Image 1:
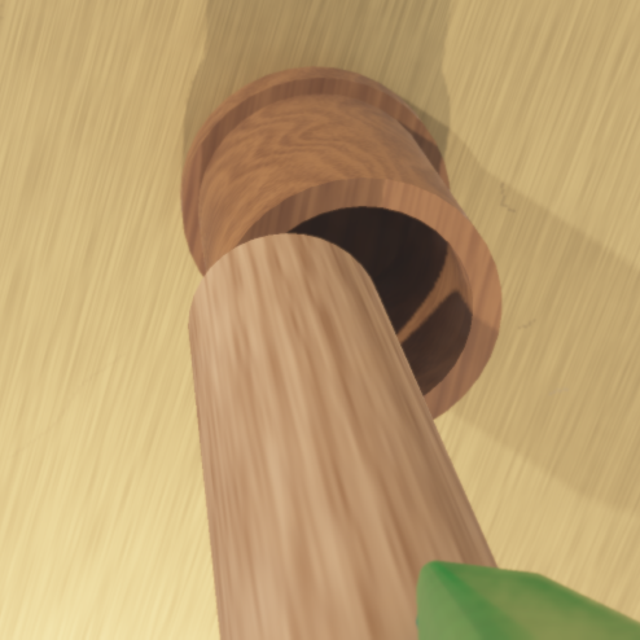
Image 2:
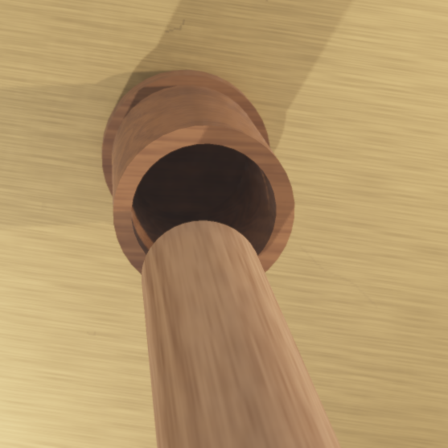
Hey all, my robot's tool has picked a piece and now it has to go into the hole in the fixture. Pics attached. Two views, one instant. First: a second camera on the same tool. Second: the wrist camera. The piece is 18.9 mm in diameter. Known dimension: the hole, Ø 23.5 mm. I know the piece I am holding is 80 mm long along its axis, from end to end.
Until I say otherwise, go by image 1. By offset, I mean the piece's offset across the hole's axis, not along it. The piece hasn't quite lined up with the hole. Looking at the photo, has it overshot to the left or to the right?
It has overshot to the left.

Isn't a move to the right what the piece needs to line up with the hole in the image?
Yes

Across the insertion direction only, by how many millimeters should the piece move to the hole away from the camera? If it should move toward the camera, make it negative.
+4.4 mm

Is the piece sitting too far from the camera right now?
No
